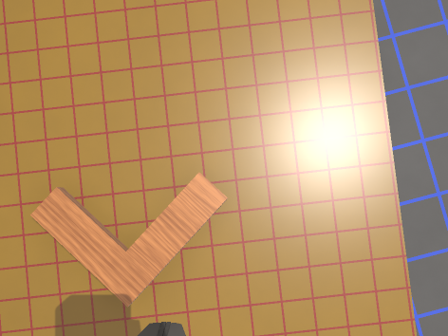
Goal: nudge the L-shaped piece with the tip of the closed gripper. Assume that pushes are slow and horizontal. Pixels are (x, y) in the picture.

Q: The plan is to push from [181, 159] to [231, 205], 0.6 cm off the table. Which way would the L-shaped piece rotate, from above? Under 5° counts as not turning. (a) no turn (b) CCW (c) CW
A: c
